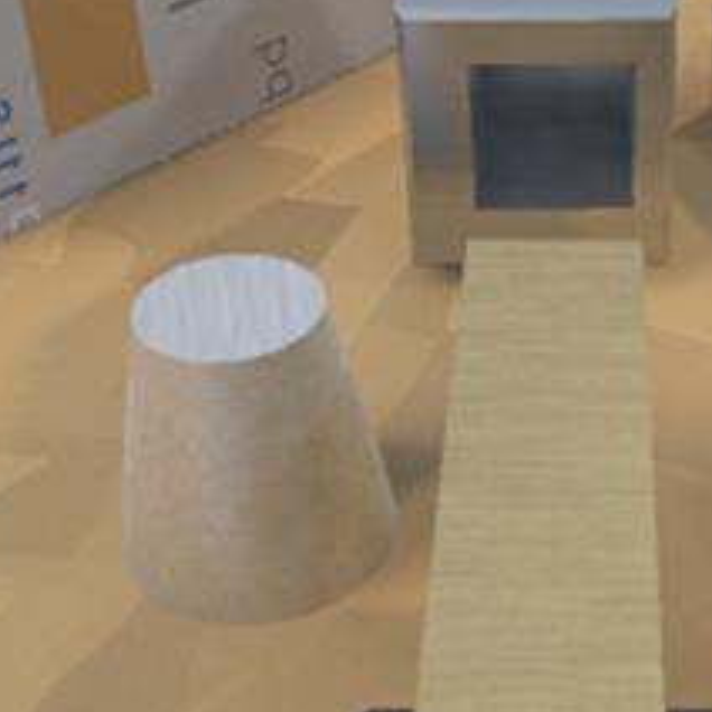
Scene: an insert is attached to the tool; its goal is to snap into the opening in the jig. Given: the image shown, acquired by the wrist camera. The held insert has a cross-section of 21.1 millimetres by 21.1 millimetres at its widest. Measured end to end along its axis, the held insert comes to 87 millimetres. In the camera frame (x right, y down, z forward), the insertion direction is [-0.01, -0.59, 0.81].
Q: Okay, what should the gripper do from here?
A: It's lined up and straight, so slide it straight in.

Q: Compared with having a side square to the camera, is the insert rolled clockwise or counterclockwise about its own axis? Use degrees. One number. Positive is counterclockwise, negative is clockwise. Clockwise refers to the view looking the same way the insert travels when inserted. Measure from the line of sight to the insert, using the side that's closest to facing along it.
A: 2
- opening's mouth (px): (553, 138)
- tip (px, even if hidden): (555, 309)
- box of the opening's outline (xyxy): [467, 62, 637, 209]
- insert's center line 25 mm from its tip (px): (552, 433)
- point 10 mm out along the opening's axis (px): (553, 172)
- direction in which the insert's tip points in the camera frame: [0.00, -0.59, 0.81]
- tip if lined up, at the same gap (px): (550, 310)
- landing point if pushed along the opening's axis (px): (557, 137)
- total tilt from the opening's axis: 1 deg
